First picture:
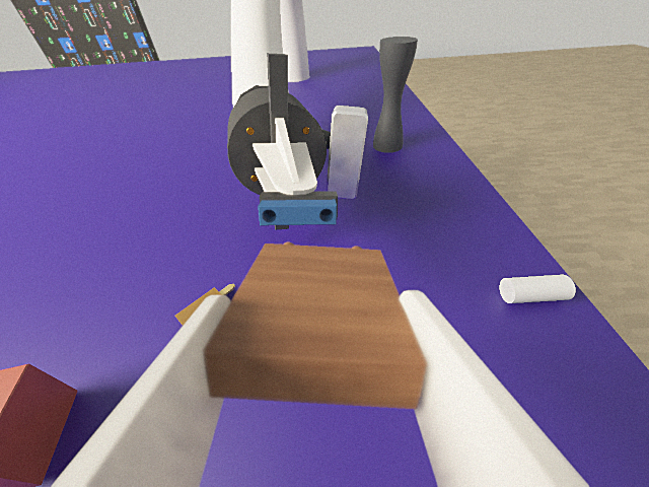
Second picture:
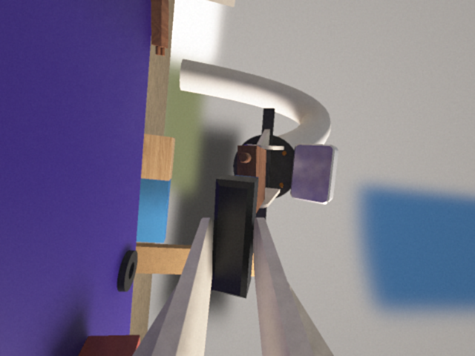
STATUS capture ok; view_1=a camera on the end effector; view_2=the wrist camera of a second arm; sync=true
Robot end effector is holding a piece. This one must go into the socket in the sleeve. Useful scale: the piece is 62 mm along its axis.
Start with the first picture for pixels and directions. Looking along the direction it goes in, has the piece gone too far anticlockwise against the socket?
No
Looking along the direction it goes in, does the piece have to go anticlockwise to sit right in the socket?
Yes
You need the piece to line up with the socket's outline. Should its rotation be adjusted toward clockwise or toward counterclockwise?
It should be adjusted toward counterclockwise.
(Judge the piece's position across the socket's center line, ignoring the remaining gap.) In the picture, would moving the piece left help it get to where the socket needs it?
Yes
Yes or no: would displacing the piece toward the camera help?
Yes
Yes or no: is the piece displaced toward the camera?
No
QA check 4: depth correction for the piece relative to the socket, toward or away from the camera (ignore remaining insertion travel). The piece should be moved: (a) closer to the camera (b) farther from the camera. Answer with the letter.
a
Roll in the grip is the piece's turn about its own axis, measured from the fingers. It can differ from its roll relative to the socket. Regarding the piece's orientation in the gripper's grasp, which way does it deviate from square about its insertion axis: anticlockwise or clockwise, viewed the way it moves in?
Clockwise
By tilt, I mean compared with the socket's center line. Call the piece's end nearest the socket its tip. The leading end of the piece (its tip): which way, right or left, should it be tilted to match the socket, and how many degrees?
Left, 3°
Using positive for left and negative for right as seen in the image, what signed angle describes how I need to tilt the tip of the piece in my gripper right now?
3°
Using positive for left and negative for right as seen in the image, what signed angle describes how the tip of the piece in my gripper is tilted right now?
-3°
